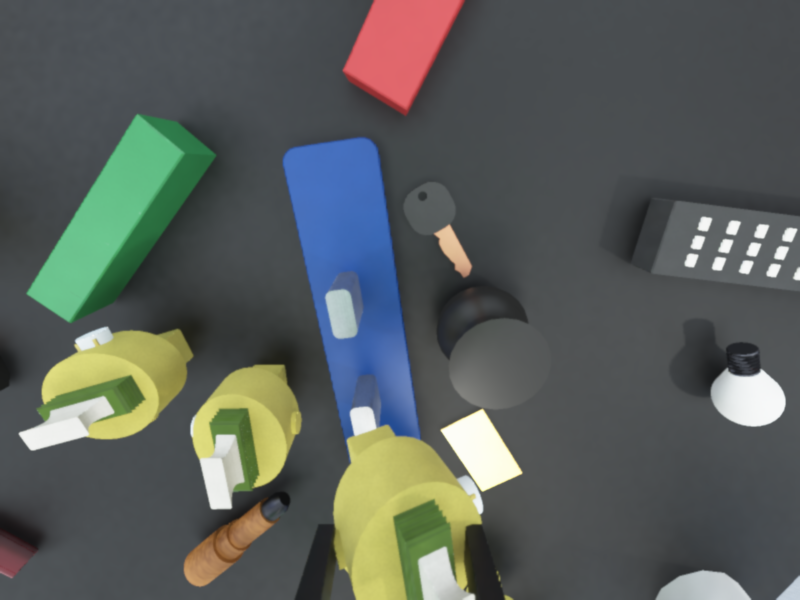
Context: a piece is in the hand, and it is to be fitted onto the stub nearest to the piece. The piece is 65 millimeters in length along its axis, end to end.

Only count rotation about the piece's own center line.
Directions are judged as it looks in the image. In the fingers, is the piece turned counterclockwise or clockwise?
counterclockwise
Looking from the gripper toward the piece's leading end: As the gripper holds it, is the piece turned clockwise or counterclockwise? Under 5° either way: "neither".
counterclockwise
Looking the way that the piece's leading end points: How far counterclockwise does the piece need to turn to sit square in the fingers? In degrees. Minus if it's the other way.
-8
